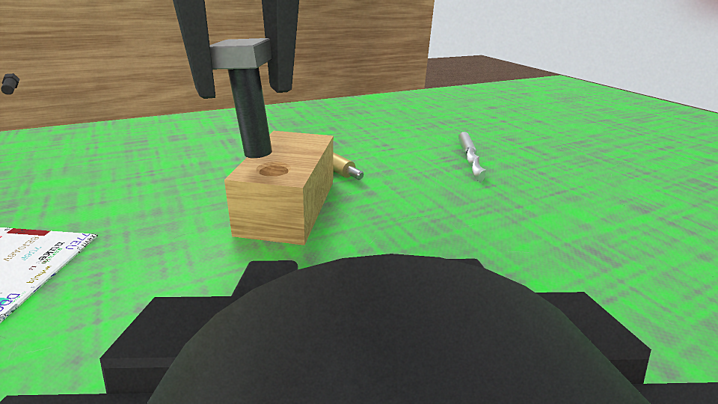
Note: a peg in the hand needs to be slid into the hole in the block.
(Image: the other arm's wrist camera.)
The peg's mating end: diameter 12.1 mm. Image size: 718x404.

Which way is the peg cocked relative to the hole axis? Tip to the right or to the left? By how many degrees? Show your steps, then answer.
Tip at [258, 152]
30 mm back along its center line: [246, 84]
If it were straight, that would be at [252, 84]
The difference has a component of 6.4 px to the left
At about 2.54 px/mm, that's 6.4 / 2.54 = 2.5 mm
Its upper end leans asin(2.5 / 30) = 5° that way, so its tip points to the right
Answer: 5° right
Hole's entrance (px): [273, 168]
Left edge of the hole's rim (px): [258, 169]
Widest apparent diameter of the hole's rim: 29 px
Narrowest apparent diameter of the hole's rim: 12 px
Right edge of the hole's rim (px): [288, 167]
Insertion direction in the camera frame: [-0.03, 0.87, 0.48]
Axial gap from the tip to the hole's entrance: 8.6 mm
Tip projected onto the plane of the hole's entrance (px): [259, 170]
